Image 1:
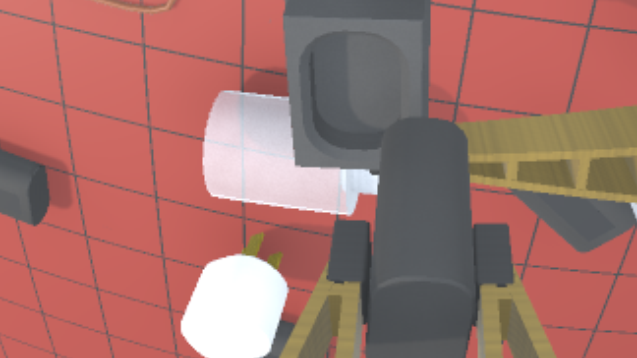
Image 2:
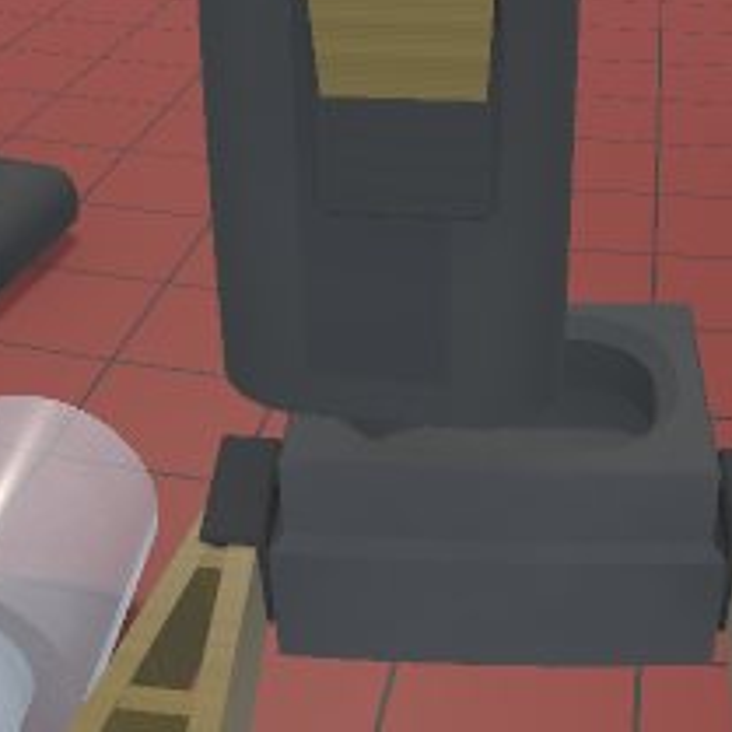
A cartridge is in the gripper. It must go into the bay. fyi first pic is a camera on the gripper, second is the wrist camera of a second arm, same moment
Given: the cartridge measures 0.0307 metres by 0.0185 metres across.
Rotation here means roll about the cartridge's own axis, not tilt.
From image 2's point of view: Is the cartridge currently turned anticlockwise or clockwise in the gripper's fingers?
clockwise

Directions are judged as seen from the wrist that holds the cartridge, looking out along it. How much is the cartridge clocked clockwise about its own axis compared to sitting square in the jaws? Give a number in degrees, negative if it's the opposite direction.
+4
